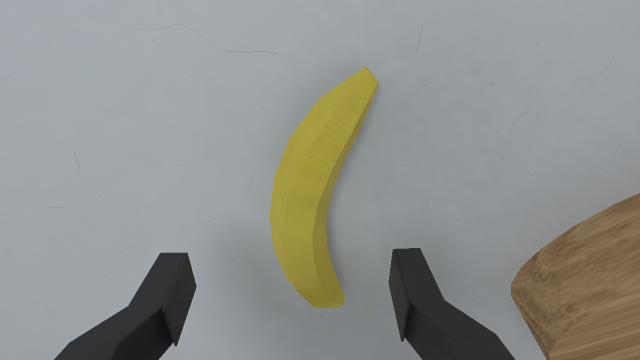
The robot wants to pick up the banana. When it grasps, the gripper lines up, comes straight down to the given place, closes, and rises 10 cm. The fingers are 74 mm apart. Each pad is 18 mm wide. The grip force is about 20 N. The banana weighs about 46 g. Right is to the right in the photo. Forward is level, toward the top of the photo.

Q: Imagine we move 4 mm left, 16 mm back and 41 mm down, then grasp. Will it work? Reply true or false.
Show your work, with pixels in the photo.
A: Open fingertips: (212, 230) and (363, 228)
Their height above the table: 8 mm
Way in: clear.
The fingers overlap it by 15 mm from their tips.
Width at the pads: 27 mm
Once gripped, the pads press on it head-on.
Weight: about 46 g
Center of mass: (311, 216), 14 mm horizontally from the middle of where it's gripped
The pads can hold that.
Answer: true

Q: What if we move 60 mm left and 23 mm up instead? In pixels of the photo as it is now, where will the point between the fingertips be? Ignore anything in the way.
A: (101, 324)

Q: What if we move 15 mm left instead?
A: (251, 268)

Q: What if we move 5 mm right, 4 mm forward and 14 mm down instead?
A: (304, 235)

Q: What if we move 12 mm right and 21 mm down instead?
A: (322, 231)

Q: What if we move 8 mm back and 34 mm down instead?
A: (295, 227)

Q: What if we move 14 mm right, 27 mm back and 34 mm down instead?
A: (326, 257)
